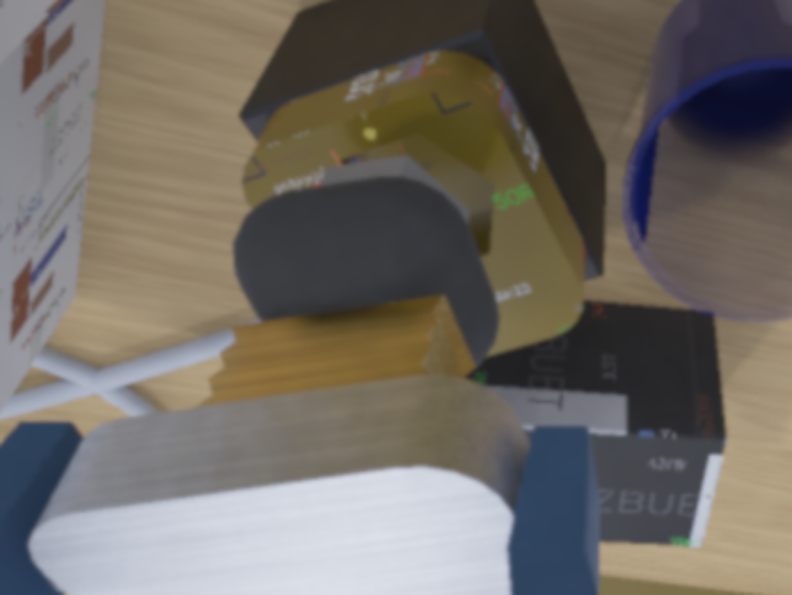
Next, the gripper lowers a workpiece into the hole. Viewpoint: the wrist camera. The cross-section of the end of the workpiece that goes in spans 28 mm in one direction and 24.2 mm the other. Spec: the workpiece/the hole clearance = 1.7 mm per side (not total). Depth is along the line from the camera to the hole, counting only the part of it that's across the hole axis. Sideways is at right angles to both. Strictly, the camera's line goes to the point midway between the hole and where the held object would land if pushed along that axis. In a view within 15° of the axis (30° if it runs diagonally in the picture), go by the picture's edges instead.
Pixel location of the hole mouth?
(418, 209)
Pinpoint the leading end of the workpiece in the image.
(394, 218)
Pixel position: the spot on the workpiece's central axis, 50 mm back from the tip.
(336, 414)
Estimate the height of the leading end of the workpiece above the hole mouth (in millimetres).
11 mm
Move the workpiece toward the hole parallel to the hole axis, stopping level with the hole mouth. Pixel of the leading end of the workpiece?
(404, 185)
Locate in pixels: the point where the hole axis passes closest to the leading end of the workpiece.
(409, 242)
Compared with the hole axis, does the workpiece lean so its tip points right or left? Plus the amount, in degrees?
0.0 degrees
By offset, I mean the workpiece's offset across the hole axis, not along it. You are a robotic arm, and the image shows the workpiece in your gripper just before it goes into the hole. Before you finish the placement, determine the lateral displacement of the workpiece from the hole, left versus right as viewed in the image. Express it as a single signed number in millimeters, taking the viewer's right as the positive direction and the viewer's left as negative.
-4 mm
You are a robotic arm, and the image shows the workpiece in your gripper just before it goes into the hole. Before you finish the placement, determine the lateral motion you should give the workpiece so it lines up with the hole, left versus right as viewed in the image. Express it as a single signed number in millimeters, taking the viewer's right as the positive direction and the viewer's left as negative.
+4 mm
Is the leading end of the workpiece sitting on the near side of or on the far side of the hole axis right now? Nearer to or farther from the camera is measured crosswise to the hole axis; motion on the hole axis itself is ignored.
Near side
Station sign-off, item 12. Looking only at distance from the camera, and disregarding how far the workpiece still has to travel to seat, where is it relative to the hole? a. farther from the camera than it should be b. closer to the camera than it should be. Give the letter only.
b
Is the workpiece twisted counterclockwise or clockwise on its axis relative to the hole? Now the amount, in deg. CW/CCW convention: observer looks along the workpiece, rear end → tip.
Clockwise, 9.7 degrees
